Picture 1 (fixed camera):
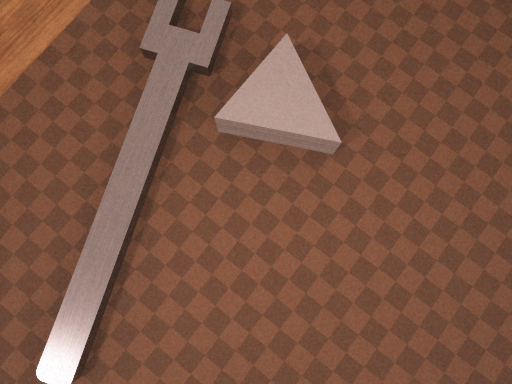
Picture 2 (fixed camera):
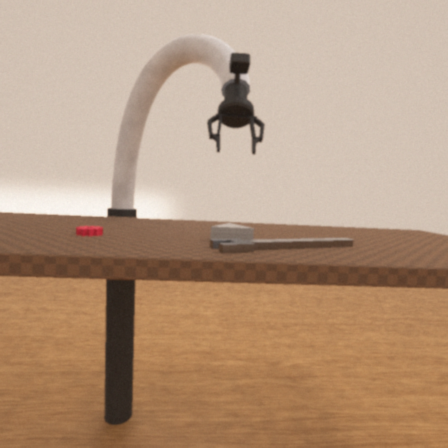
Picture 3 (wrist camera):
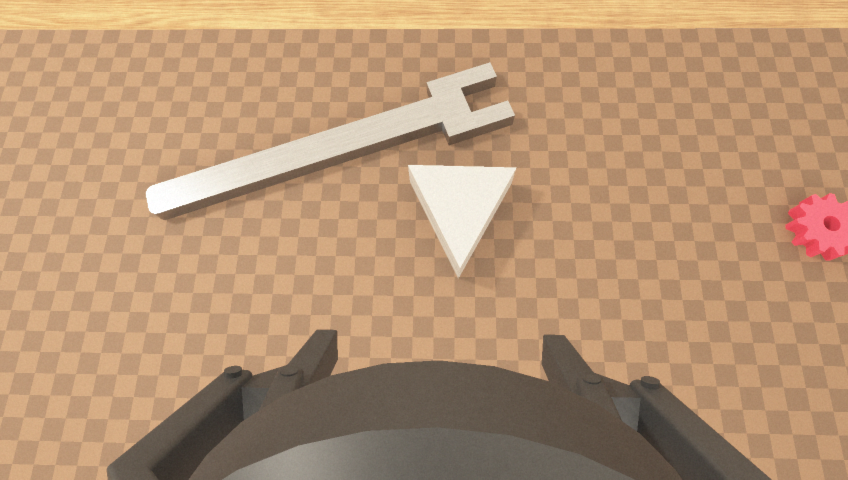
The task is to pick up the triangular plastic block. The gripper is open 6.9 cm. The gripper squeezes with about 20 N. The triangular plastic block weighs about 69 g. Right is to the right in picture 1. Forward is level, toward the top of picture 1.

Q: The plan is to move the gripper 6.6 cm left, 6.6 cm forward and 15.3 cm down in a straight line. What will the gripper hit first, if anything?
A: Nothing
